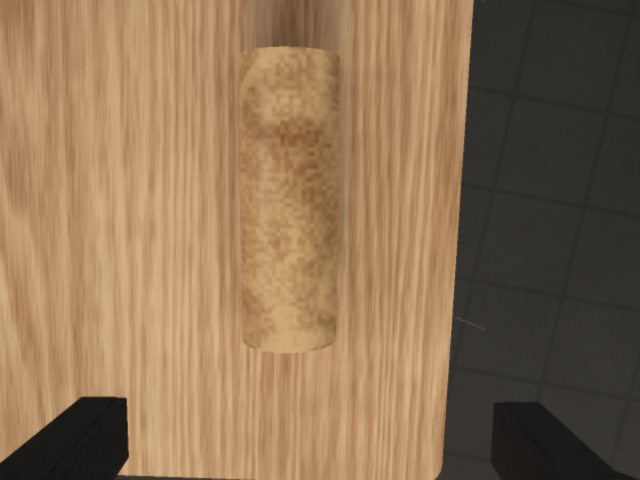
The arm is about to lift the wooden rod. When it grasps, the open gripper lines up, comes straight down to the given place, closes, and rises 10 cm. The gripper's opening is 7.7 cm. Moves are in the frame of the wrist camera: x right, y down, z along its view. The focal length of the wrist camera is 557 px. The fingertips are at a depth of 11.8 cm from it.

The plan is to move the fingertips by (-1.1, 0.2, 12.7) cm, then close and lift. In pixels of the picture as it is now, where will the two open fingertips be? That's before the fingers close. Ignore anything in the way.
(202, 335) and (377, 337)

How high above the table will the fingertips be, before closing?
1.9 cm

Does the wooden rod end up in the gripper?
Yes

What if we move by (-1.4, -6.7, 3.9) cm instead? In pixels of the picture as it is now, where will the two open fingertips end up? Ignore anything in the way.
(125, 141) and (398, 145)

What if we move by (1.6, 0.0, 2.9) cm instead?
(227, 390) and (518, 393)
